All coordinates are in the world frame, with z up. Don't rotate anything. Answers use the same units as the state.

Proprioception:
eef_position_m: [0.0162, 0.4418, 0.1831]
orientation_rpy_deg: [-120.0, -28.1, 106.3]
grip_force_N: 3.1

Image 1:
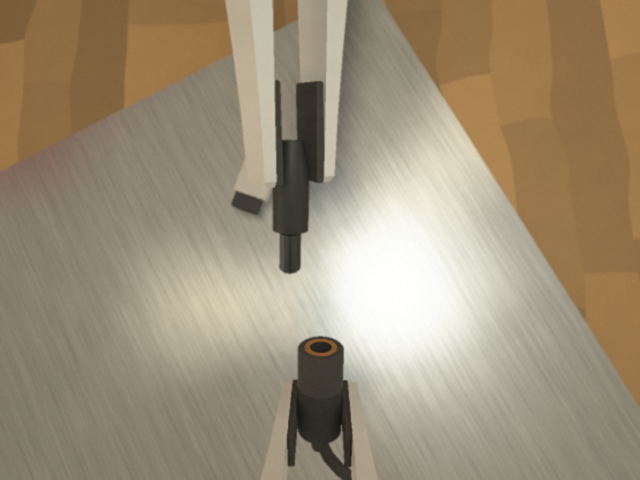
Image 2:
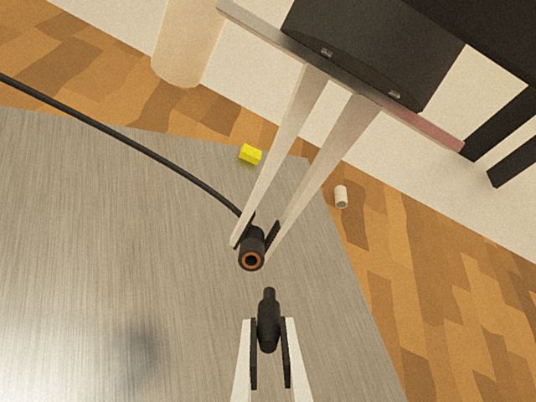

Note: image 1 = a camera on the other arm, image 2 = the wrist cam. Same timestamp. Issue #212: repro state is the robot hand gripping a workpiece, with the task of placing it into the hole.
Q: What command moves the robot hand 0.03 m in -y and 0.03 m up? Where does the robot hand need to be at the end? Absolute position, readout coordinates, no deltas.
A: [0.0162, 0.4118, 0.2131]
